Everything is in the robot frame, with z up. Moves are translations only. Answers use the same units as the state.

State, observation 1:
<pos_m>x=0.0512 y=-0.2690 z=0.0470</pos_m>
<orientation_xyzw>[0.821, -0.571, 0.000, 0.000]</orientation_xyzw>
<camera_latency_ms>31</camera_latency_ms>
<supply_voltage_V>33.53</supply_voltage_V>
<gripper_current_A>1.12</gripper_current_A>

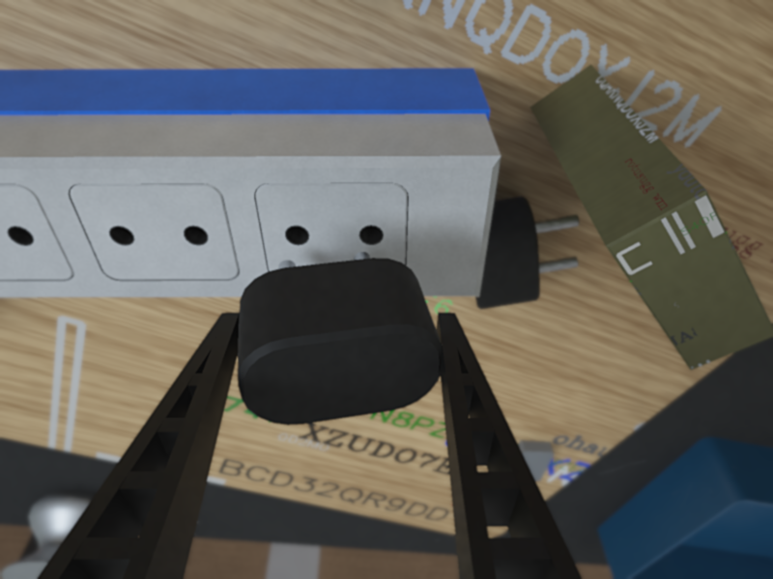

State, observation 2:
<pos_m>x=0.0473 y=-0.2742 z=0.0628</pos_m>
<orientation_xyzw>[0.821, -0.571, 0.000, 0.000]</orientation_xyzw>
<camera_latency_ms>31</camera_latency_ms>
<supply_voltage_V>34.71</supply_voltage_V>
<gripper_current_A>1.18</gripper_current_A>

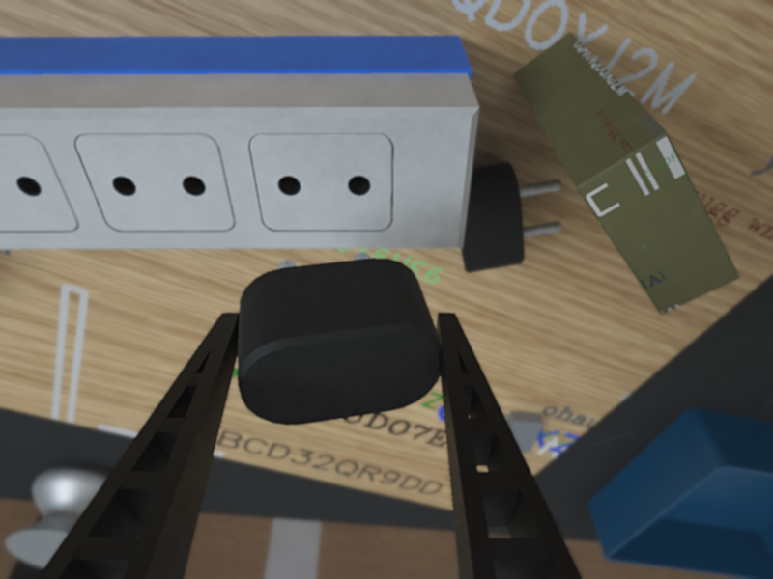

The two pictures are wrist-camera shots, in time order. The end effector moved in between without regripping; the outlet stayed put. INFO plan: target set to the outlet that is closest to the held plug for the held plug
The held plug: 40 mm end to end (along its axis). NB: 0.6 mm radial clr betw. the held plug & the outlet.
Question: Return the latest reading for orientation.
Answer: [0.821, -0.571, 0.000, 0.000]
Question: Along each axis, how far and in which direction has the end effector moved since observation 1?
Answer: x=-0.0039 y=-0.0052 z=0.0158
